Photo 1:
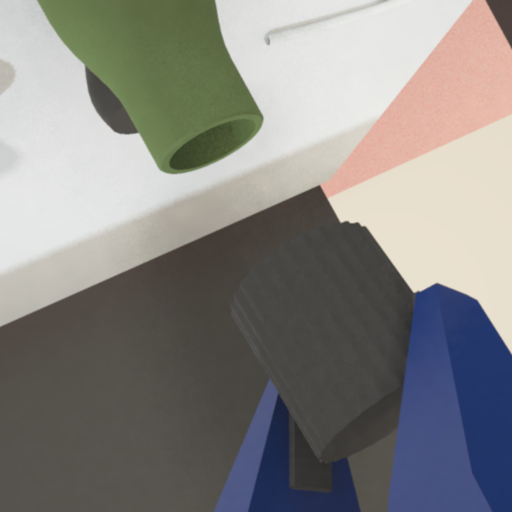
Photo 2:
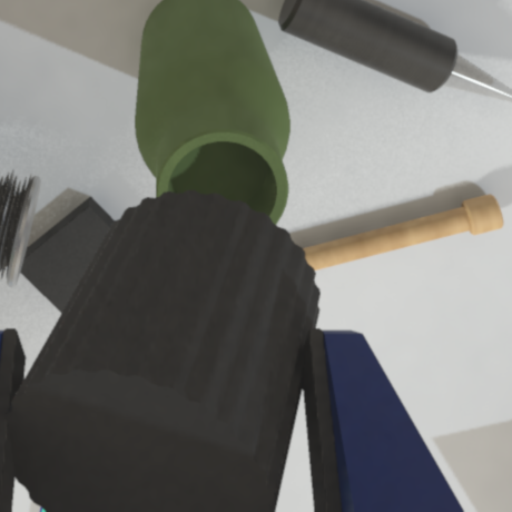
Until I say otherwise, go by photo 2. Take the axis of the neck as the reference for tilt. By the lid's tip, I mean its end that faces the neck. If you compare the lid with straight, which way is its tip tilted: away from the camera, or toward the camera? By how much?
Toward the camera, 9 degrees
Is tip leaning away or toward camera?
toward
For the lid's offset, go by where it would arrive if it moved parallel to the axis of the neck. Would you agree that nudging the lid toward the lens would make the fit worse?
Yes
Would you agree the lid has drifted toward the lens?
Yes
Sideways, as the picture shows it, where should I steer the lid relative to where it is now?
Further right
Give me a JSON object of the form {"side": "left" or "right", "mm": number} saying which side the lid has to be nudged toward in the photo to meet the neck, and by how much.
{"side": "right", "mm": 3.4}
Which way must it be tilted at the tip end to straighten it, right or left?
left
